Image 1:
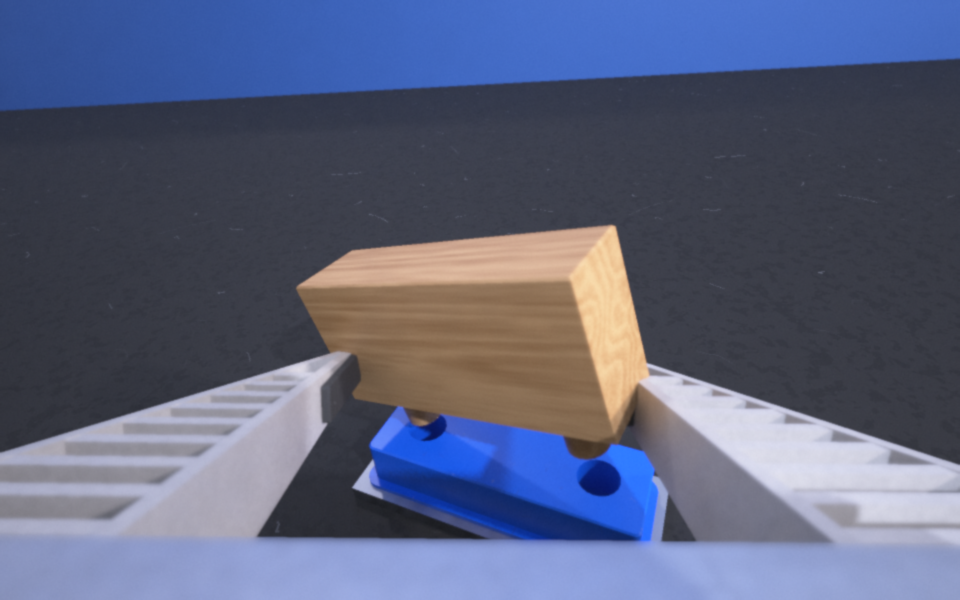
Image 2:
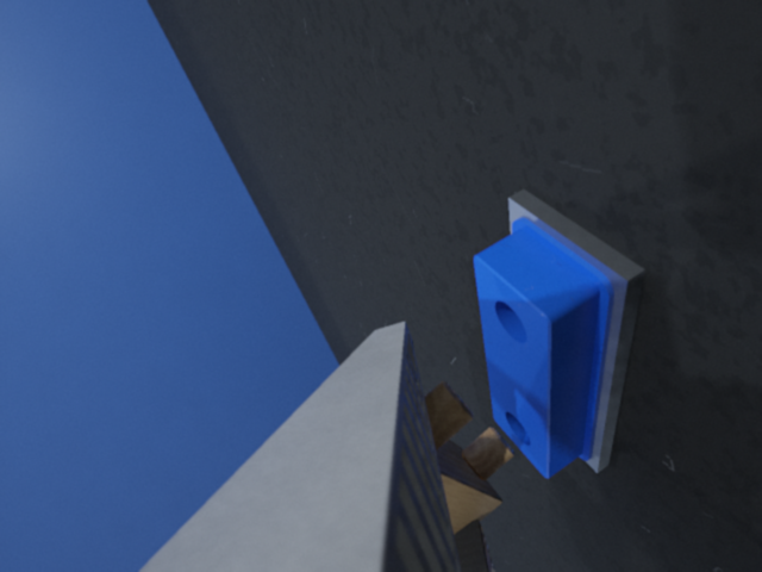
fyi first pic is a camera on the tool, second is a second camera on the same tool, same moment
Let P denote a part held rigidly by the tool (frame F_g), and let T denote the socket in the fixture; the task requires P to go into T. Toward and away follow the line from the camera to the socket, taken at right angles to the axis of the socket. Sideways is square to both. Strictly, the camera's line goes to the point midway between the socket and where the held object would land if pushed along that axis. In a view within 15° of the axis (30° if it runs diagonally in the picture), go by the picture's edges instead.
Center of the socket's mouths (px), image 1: (507, 450)
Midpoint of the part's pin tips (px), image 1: (498, 428)
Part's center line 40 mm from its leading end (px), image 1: (434, 266)
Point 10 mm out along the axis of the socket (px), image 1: (506, 420)
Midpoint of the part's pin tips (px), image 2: (484, 421)
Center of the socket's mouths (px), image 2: (514, 381)
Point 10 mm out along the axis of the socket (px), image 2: (478, 405)
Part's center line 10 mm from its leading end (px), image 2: (449, 452)
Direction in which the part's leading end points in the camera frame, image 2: [0.75, -0.66, -0.01]
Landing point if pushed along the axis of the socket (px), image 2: (525, 394)
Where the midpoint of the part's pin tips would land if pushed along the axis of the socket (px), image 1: (500, 462)
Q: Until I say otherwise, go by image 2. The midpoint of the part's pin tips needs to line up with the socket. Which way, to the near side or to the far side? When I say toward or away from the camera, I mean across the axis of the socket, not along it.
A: Far side
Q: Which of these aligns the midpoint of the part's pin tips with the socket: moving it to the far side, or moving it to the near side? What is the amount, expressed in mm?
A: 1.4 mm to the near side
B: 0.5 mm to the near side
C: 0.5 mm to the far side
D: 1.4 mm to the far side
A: D
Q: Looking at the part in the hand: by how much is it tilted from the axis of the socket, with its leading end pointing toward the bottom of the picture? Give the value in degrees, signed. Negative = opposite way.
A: -6.8
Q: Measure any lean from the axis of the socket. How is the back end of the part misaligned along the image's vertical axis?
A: Tilted down
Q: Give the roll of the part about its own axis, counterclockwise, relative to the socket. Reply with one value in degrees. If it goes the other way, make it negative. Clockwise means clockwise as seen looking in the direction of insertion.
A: -8.4
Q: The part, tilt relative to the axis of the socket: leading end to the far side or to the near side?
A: Near side
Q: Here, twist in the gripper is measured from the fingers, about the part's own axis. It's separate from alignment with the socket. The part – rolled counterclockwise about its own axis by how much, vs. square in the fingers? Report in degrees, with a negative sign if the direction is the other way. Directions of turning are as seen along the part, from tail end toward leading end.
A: -33.0
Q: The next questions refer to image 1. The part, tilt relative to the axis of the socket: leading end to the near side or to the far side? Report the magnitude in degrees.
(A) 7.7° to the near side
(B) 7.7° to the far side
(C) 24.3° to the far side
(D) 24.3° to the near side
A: A
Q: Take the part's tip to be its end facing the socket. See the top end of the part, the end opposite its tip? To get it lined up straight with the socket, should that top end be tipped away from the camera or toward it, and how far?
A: Toward the camera, 7.7 degrees.
